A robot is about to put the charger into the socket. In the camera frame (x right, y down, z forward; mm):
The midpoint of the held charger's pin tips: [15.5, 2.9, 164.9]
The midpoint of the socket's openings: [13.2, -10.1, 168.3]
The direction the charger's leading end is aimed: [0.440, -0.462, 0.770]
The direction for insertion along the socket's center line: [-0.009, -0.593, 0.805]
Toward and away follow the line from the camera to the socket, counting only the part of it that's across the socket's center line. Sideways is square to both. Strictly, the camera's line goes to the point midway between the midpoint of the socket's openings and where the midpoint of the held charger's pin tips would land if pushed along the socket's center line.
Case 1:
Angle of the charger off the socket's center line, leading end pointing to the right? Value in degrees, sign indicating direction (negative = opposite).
25

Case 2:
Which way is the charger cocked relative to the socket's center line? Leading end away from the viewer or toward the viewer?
away

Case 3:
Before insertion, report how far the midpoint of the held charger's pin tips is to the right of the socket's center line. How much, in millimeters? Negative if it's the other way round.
0.8

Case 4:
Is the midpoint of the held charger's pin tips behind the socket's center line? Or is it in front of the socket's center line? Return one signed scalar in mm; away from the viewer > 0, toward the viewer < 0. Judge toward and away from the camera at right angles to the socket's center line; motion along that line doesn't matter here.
8.7
